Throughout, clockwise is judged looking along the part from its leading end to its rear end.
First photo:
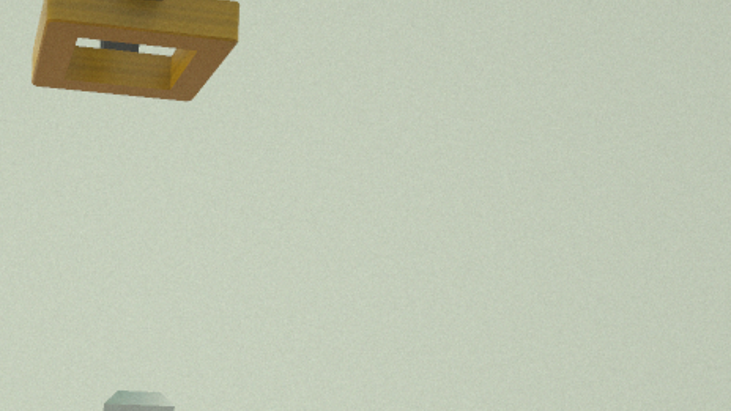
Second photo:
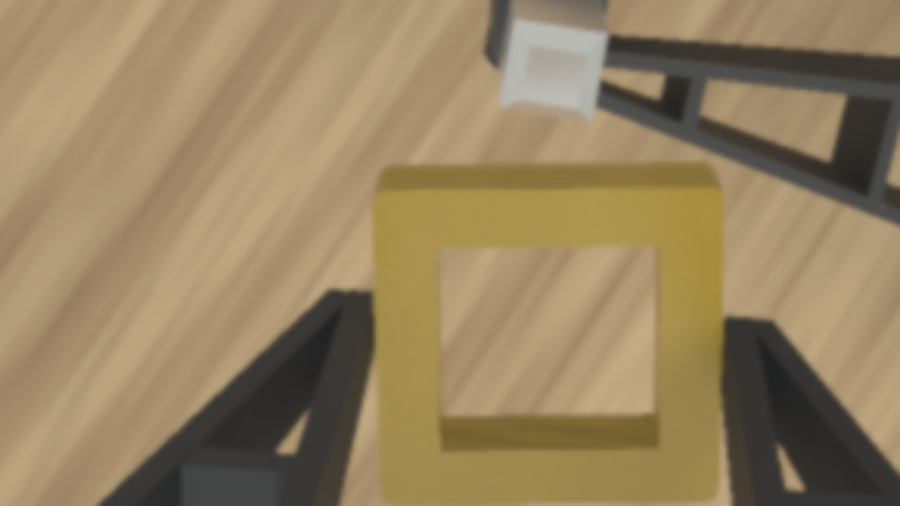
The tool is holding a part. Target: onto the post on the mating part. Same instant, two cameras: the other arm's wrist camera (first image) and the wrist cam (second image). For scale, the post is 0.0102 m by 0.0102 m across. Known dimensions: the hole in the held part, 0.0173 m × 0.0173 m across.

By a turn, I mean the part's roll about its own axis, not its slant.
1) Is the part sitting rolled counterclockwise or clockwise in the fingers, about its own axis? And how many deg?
clockwise, 4°

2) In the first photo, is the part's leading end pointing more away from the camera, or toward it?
toward
